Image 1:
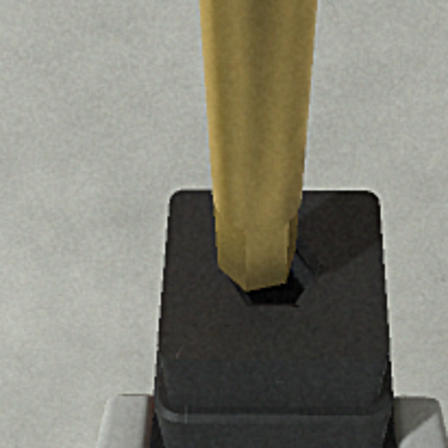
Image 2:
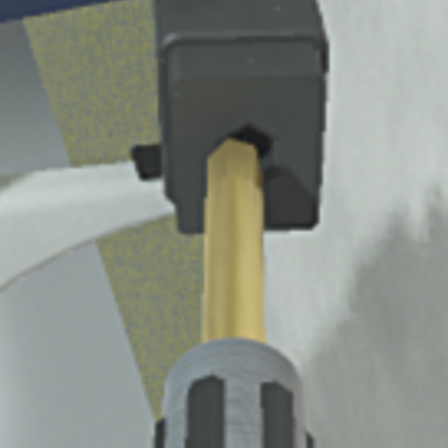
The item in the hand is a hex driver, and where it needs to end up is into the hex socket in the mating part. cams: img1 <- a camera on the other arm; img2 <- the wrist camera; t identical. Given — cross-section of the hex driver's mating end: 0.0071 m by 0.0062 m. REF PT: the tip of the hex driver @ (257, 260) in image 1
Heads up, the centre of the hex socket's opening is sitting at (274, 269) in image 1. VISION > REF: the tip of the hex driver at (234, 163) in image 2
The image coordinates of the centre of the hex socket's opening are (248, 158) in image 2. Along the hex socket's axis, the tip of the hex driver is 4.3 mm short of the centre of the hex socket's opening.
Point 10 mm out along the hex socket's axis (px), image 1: (274, 201)
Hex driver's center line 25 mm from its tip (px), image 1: (258, 55)
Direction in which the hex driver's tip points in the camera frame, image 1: [-0.02, 0.45, 0.89]
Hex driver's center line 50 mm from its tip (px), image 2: (234, 402)
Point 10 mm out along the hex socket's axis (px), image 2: (254, 196)
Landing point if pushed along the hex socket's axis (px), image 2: (232, 147)
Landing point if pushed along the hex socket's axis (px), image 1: (257, 287)
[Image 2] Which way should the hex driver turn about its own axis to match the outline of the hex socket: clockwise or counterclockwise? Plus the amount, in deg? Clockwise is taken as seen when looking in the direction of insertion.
Clockwise, 15°
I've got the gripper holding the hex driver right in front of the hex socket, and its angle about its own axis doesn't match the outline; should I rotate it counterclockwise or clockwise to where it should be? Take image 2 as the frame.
Rotate it 15° clockwise.
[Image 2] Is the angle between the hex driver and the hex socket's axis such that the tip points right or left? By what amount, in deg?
Right, 4°
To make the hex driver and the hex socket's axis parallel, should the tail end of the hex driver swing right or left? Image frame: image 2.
Right
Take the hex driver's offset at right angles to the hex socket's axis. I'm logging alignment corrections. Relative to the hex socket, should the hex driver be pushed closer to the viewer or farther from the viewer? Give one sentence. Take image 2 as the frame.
It should be pushed farther from the viewer.
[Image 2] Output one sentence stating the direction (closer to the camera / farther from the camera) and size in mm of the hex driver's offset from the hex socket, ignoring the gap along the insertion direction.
The hex driver is 1.8 mm closer to the camera.
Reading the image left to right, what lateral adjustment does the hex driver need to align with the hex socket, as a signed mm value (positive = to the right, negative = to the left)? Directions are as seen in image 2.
+1.9 mm
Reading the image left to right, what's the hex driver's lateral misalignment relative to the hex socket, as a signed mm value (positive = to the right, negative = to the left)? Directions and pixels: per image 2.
-1.9 mm
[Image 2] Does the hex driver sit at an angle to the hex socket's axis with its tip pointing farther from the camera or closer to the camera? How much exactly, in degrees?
0°
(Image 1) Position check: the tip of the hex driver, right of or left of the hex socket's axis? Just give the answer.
Left
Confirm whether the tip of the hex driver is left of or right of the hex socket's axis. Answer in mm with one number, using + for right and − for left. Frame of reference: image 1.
-1.6
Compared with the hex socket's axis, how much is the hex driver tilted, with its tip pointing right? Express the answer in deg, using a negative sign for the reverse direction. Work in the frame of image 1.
-1
